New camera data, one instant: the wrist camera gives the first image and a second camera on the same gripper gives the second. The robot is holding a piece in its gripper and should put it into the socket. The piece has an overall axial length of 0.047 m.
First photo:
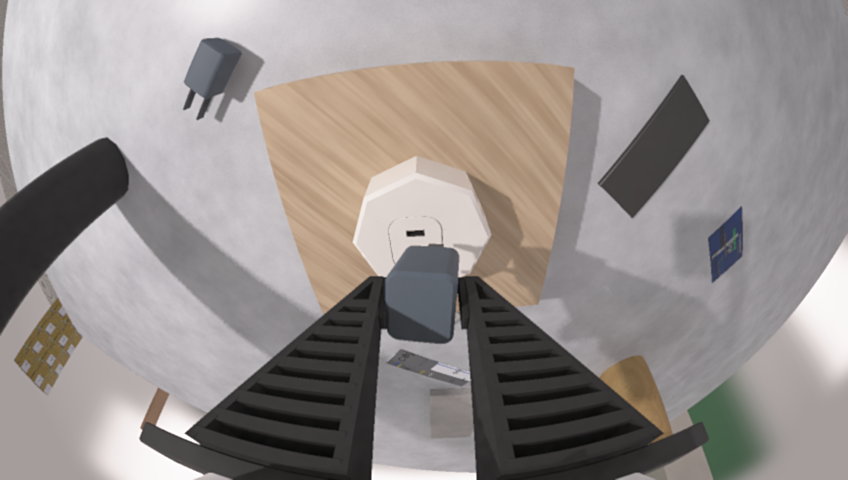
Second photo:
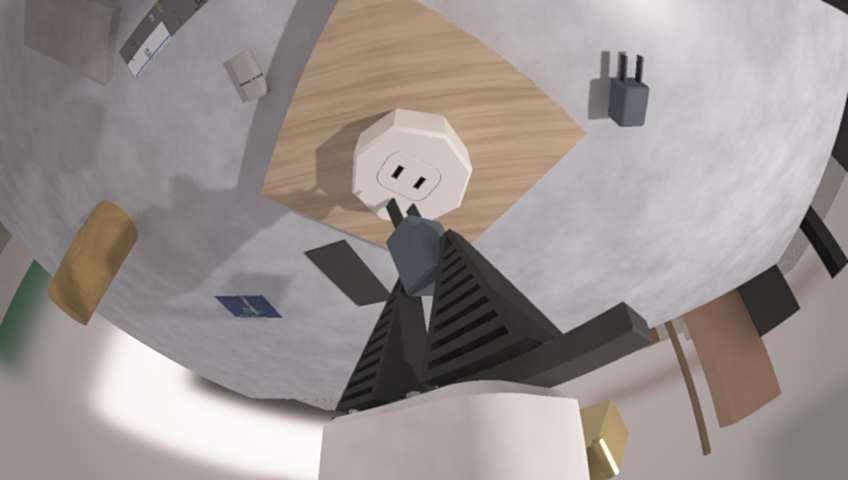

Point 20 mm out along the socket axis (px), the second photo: x=407, y=203
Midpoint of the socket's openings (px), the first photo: x=416, y=245
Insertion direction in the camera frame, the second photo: [-0.01, -0.73, 0.68]
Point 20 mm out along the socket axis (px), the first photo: x=415, y=274
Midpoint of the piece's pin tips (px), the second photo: x=400, y=204
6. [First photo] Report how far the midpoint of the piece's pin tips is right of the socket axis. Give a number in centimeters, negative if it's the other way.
+0.84
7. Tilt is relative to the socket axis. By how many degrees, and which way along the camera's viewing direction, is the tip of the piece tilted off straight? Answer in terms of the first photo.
21° away from the camera
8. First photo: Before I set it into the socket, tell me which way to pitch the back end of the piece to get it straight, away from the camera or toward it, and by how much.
Away from the camera by 21°
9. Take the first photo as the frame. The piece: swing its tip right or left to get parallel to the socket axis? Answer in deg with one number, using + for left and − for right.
+7
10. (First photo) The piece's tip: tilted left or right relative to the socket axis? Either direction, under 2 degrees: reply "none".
Right
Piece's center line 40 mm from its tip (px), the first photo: x=423, y=300
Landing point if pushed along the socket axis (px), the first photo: x=435, y=243
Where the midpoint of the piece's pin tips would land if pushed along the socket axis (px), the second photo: x=401, y=189
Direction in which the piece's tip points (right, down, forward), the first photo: [0.13, -0.24, 0.96]
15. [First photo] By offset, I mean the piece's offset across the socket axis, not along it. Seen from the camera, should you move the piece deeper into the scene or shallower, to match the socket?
Deeper
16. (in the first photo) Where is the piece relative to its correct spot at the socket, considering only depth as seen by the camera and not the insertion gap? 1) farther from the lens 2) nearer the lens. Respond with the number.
2
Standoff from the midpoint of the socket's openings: 1.22 cm
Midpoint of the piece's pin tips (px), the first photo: x=436, y=259
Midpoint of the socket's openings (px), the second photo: x=408, y=177
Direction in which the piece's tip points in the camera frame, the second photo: [-0.37, -0.75, 0.55]
